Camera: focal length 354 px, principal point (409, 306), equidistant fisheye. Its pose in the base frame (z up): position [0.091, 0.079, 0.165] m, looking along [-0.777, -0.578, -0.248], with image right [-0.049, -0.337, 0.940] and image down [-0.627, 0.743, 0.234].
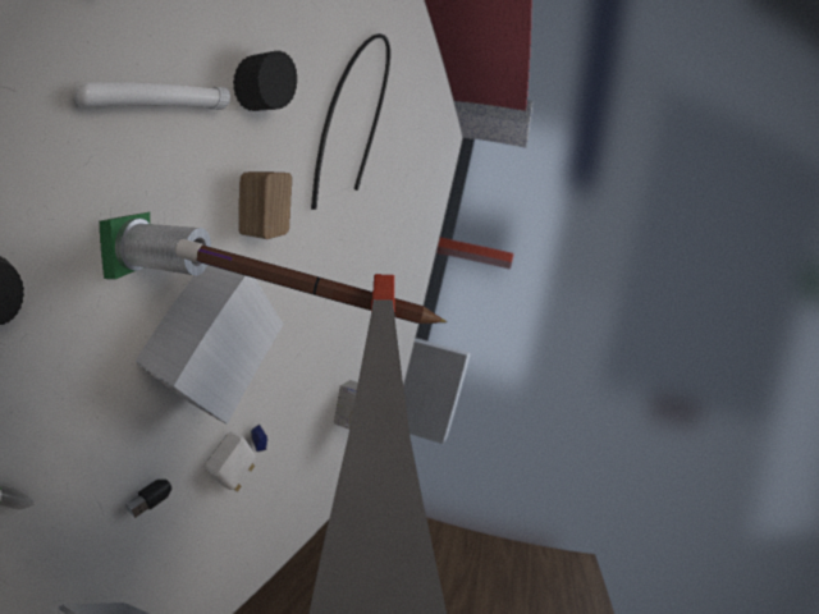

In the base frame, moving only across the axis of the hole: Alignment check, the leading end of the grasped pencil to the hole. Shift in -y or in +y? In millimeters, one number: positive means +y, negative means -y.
-8.7
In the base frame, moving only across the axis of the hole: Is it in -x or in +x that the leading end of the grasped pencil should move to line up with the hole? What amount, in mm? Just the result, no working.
11.1 mm -x
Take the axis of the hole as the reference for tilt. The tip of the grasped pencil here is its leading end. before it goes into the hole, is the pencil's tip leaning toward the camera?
yes
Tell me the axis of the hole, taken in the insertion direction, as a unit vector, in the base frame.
[0.13, 0.21, -0.97]
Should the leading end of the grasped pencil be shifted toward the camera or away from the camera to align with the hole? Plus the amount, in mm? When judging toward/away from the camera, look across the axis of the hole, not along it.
14.5 mm away
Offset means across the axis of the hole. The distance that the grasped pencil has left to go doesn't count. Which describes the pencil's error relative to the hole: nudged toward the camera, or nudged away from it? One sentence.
It's nudged toward the camera.
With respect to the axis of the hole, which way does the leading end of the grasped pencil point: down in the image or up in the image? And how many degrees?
7° up
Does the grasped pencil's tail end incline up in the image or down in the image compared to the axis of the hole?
Down
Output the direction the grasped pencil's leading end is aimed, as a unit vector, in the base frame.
[0.31, 0.19, -0.93]
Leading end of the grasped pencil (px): (179, 247)
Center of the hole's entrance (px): (198, 251)
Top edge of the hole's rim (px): (200, 239)
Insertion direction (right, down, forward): [-0.99, -0.15, 0.02]
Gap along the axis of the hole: 0.6 mm
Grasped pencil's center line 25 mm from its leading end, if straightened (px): (231, 253)
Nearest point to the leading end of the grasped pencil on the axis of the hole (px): (199, 251)
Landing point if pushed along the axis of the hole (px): (178, 247)
